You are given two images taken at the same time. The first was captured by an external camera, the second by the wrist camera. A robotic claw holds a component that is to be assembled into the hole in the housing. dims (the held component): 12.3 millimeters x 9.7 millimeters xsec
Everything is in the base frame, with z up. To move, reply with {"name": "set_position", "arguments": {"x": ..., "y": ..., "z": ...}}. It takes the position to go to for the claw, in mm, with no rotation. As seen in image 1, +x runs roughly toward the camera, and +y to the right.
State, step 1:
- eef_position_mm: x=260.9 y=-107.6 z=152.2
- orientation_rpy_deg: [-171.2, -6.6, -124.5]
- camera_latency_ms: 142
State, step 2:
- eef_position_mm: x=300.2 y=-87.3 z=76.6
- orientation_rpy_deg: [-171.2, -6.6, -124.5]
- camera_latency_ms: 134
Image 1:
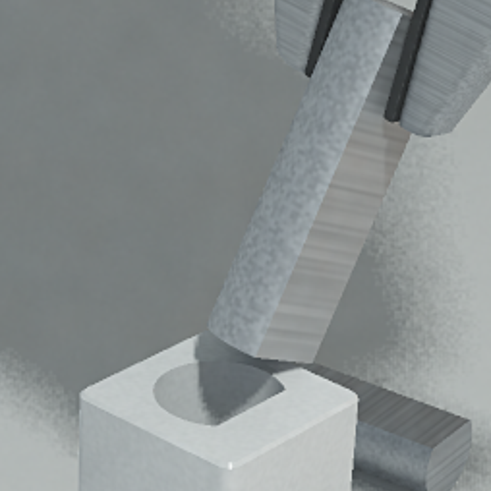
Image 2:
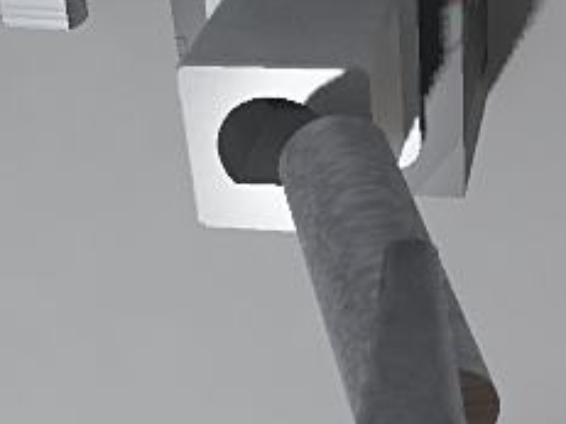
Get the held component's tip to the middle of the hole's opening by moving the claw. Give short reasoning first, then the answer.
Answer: Now at x=300.2 y=-87.3 z=76.6
Move by x=6.4 y=-3.1 z=-2.7
x: 300.2 + 6.4 = 306.6
y: -87.3 - 3.1 = -90.4
z: 76.6 - 2.7 = 73.9
=> {"name": "set_position", "arguments": {"x": 306.6, "y": -90.4, "z": 73.9}}
